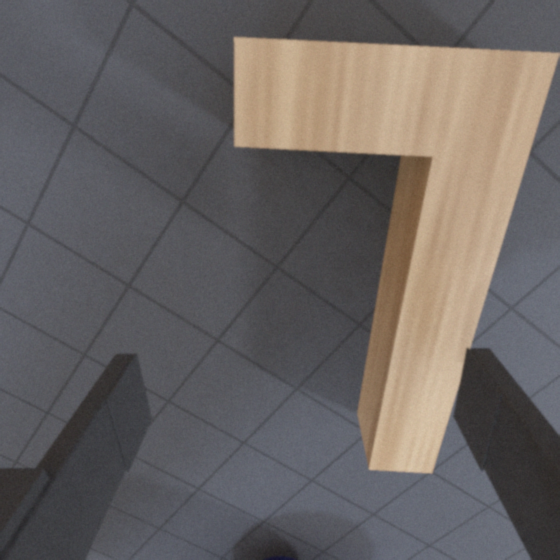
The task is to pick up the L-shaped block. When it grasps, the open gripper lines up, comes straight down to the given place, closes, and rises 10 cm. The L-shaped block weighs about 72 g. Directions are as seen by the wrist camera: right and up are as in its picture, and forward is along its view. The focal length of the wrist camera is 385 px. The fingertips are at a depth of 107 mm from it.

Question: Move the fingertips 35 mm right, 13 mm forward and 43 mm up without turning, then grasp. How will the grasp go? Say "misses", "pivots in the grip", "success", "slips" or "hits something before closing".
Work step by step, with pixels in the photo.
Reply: Open fingertips: [269, 239] and [551, 231]
Their height above the table: 13 mm
Way in: clear.
The fingers overlap it by 15 mm from their tips.
Width at the pads: 23 mm
Once gripped, the pads press on it head-on.
Weight: about 72 g
Center of mass: [404, 247], 10 mm horizontally from the middle of where it's gripped
The pads can hold that.
Answer: success

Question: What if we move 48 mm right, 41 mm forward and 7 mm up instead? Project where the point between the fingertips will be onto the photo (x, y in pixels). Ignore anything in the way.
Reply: [418, 338]

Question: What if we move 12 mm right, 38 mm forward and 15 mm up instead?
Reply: [326, 317]

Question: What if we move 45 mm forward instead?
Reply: [293, 354]
